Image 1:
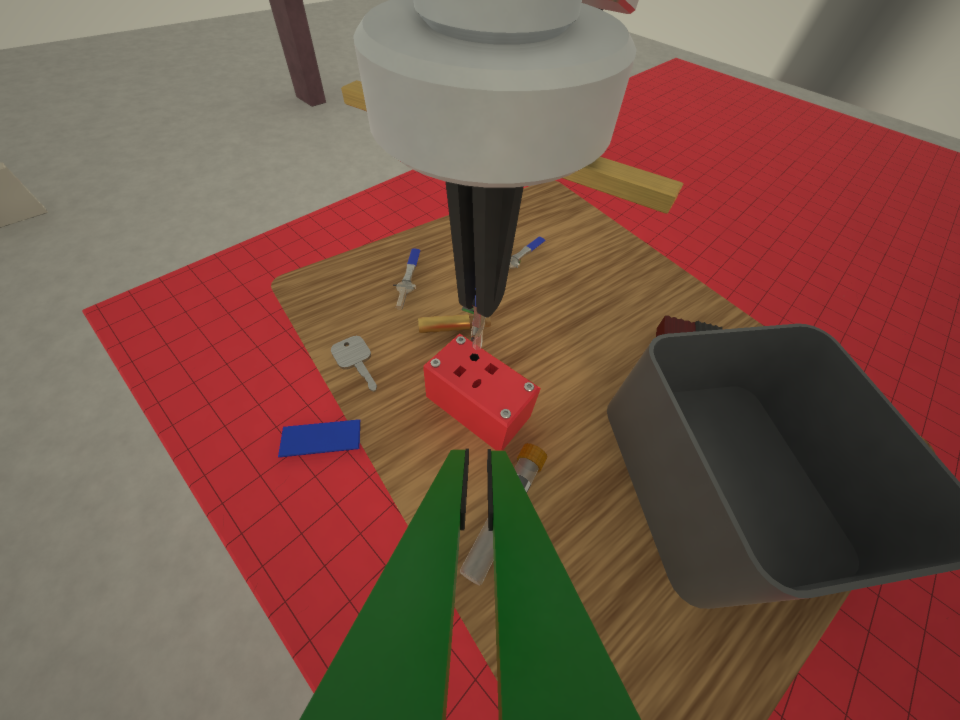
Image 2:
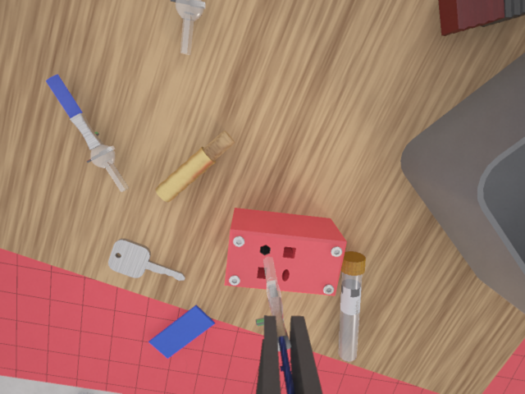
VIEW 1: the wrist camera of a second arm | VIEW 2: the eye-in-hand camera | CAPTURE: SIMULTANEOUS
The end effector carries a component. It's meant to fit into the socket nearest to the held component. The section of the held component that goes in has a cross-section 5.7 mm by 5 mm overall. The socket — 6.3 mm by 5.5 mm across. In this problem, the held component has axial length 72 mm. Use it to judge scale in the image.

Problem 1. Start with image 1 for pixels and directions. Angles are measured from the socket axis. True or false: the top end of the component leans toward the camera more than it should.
True
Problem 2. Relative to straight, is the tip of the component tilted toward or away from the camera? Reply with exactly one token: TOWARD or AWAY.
AWAY
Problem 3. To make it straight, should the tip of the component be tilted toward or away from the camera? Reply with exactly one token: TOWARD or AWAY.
TOWARD
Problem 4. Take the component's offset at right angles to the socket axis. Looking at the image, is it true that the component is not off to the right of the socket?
No
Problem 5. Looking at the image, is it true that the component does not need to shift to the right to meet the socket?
Yes
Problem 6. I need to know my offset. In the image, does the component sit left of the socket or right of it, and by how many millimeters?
Right of it, 1.1 mm
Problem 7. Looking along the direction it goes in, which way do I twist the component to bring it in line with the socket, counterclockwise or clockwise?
Twist it 18° clockwise.
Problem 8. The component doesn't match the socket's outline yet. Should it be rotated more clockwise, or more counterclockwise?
It should be rotated more clockwise.
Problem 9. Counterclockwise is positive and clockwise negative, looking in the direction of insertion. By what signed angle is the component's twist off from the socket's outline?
+18°
